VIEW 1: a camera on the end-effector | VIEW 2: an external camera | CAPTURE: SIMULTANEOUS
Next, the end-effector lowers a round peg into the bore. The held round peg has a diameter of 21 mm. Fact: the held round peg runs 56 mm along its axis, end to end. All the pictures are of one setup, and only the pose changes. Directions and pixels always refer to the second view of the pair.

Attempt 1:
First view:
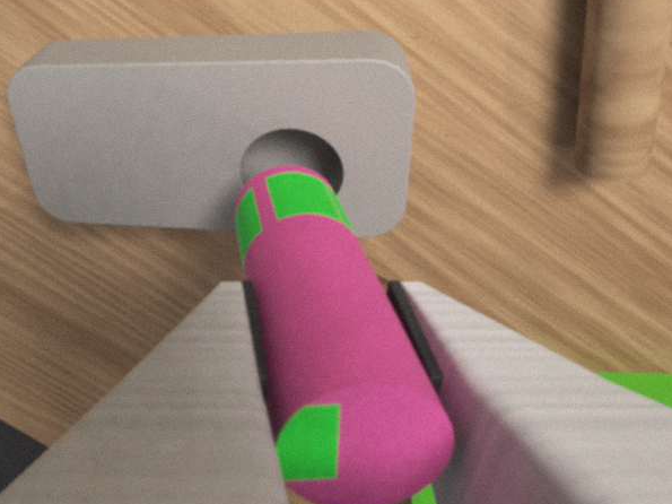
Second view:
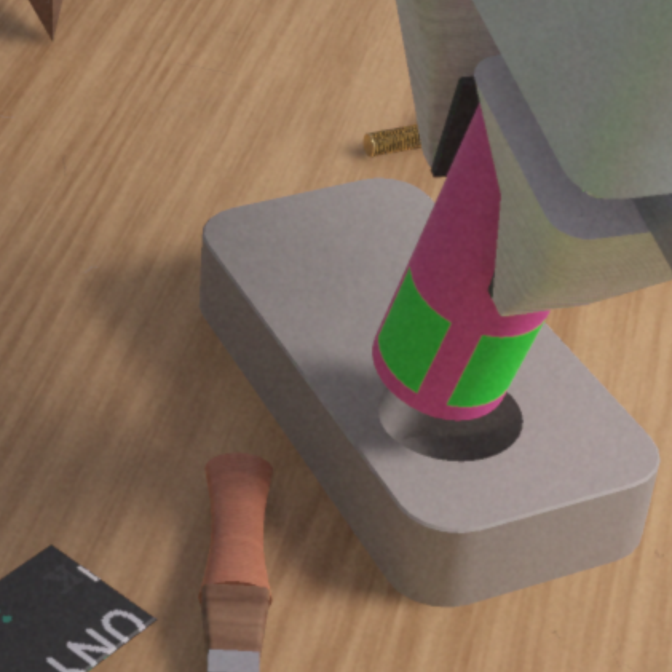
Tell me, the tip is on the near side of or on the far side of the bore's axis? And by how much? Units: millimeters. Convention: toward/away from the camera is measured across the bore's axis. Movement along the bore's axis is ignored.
Near side, 1.2 mm

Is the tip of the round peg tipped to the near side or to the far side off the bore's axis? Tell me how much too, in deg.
Far side, 8°

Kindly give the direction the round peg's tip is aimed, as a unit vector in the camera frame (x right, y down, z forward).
[-0.20, 0.64, 0.74]

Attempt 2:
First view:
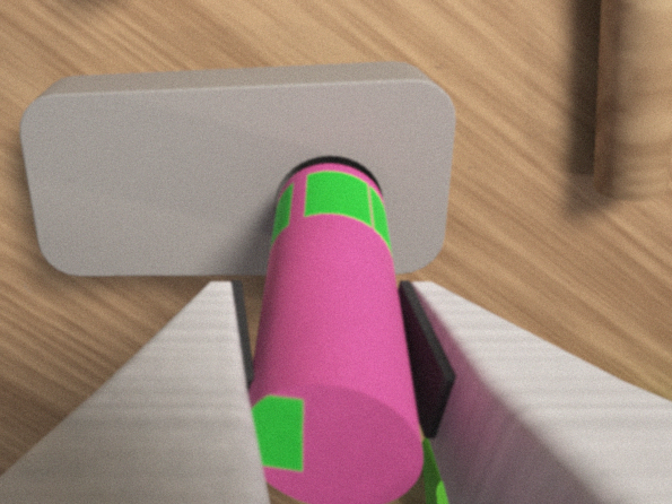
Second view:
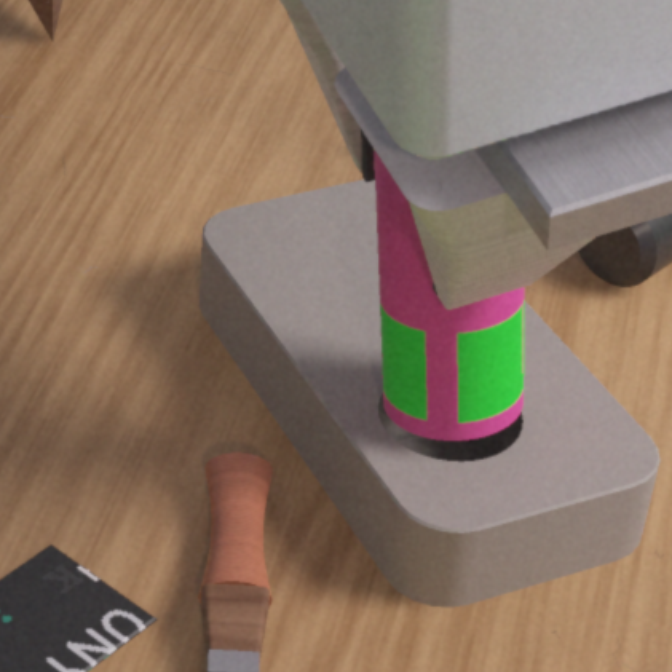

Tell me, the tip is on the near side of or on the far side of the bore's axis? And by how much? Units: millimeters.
Far side, 0.1 mm

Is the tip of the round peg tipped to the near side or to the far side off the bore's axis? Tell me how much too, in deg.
Near side, 4°

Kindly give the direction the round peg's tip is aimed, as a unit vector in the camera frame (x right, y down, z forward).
[0.10, 0.84, 0.54]

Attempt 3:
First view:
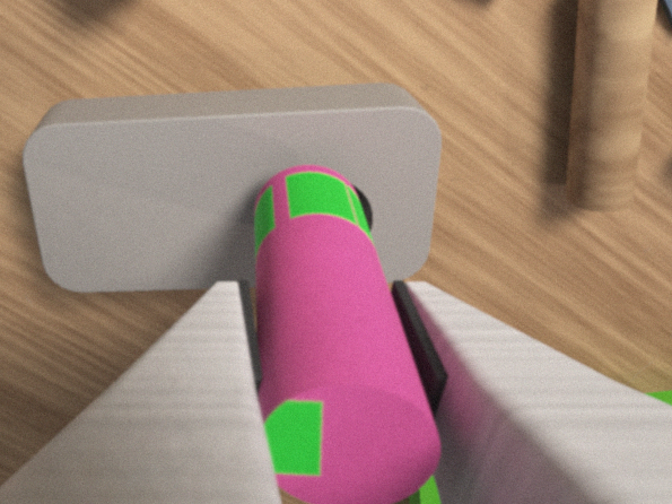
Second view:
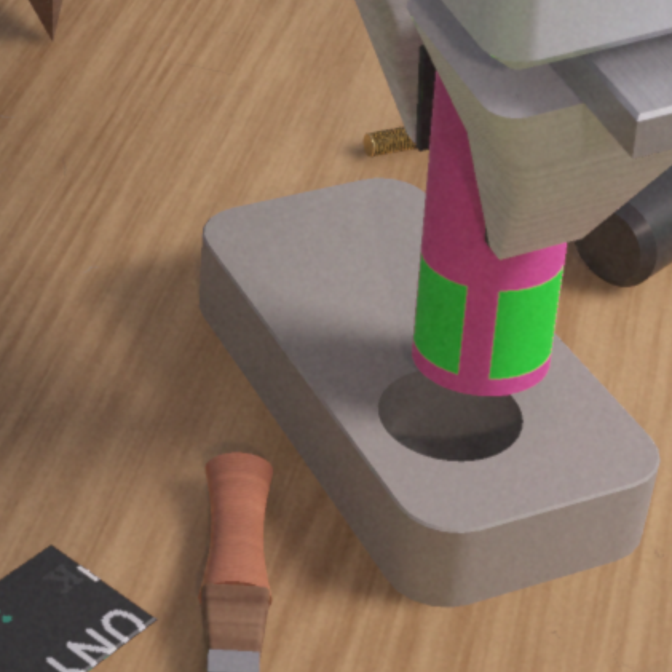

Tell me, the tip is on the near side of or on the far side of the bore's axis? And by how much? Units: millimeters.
Far side, 7.3 mm

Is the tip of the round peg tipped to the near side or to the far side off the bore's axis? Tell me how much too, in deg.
Near side, 3°

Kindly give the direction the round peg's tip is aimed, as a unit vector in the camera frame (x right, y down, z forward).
[0.01, 0.82, 0.57]

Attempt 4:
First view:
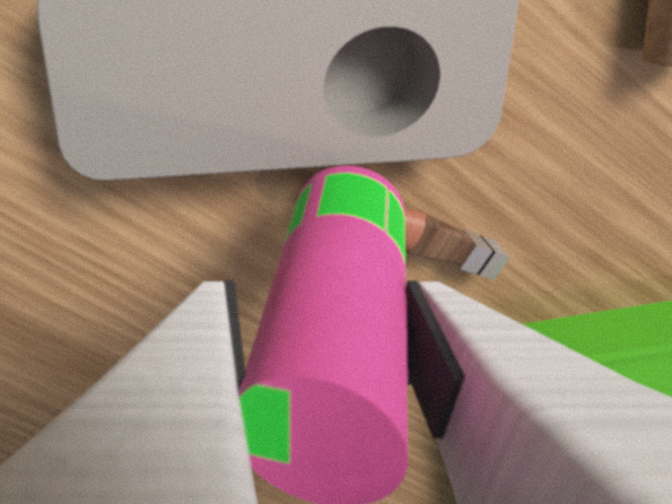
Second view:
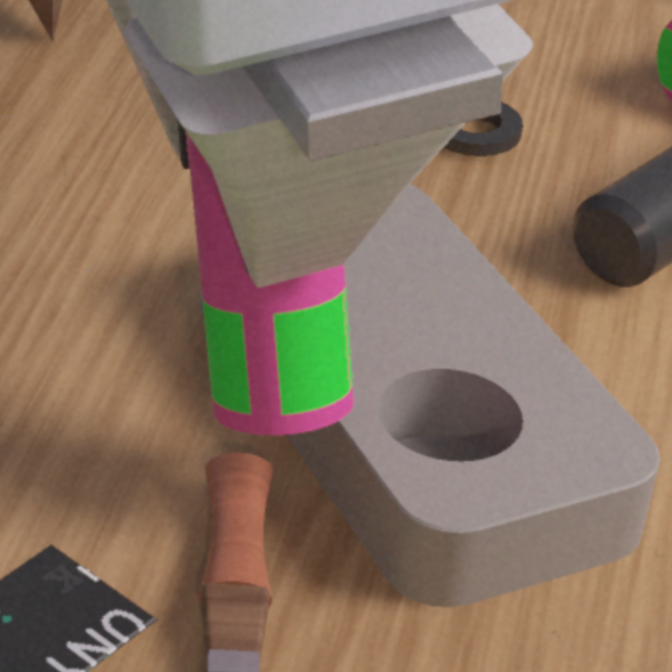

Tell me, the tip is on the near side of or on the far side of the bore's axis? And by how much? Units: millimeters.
Near side, 7.9 mm

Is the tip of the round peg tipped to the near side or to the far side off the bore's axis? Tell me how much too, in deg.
Near side, 16°

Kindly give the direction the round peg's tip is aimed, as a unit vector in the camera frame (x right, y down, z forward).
[0.10, 0.93, 0.36]

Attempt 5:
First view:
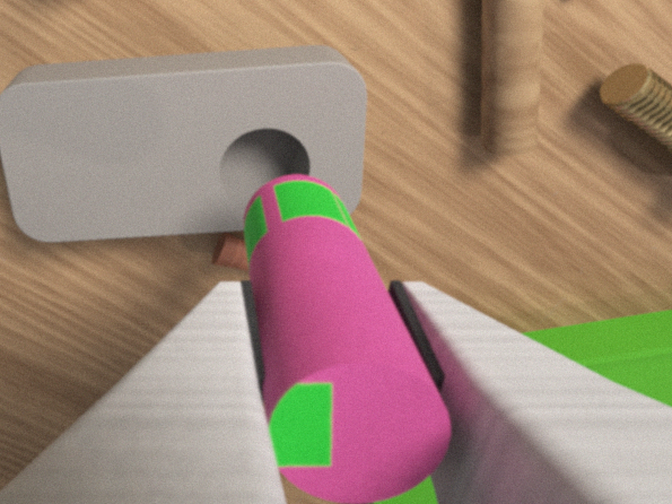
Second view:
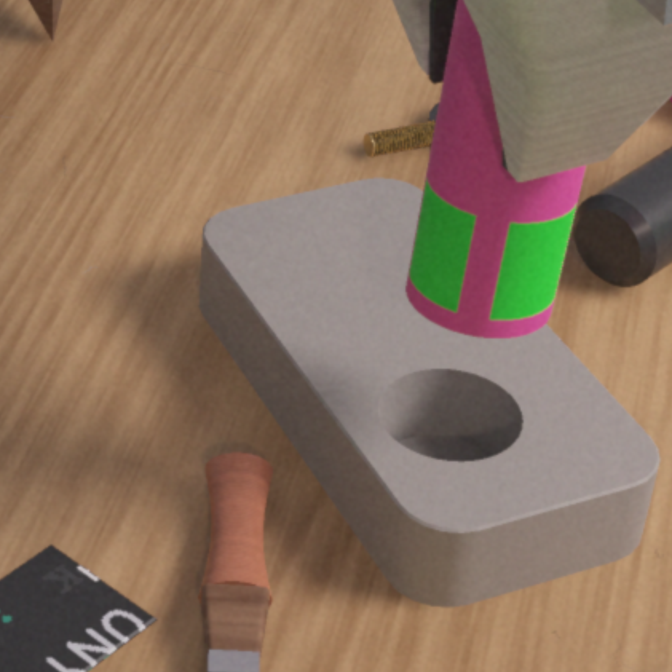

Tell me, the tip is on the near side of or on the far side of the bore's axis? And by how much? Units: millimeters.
Near side, 2.5 mm

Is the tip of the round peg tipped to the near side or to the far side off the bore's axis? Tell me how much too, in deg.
Near side, 5°

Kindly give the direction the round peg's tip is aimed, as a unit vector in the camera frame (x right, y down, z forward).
[-0.08, 0.82, 0.56]
